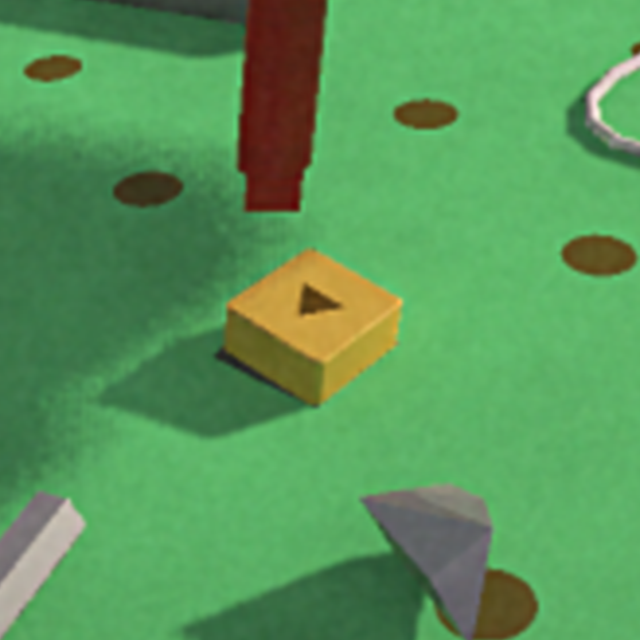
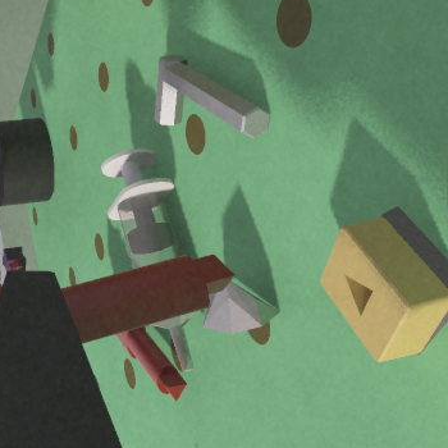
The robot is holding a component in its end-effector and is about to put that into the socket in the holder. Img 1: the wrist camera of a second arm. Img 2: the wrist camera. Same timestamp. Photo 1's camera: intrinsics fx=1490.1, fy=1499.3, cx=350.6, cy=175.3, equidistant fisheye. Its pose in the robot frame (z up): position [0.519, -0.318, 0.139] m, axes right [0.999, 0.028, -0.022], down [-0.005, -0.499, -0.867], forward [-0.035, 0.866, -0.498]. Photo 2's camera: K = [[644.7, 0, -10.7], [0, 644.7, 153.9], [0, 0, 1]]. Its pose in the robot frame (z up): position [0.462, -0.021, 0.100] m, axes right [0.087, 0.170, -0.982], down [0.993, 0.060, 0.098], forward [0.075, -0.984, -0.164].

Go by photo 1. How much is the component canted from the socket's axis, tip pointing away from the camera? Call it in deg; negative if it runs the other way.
-6

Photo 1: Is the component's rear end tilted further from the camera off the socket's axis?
yes

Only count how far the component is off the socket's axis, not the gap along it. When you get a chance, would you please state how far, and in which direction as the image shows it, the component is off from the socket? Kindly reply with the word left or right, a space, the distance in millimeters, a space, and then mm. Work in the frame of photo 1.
left 7.5 mm

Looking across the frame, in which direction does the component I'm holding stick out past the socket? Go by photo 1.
To the left.

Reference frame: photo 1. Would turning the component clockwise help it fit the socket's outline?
No.

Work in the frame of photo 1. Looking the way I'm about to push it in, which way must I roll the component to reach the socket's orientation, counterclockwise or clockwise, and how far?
Counterclockwise, 15°.

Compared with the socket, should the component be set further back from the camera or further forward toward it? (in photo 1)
Further back

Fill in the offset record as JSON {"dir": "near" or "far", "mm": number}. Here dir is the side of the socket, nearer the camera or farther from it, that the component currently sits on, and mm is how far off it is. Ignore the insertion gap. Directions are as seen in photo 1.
{"dir": "near", "mm": 7.5}

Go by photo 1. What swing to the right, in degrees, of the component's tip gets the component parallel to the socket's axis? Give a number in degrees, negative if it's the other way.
1
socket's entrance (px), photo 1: [314, 302]
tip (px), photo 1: [270, 204]
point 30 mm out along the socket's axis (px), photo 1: [330, 136]
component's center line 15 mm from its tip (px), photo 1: [278, 107]
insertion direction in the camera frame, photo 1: [-0.09, 0.82, 0.57]
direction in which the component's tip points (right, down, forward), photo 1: [-0.10, 0.87, 0.49]
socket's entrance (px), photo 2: [359, 293]
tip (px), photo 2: [224, 273]
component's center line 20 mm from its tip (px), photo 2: [134, 298]
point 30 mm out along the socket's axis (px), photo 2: [214, 327]
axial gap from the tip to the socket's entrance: 0.0231 m
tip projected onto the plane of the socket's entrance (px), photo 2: [329, 249]
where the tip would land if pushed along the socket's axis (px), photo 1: [262, 330]
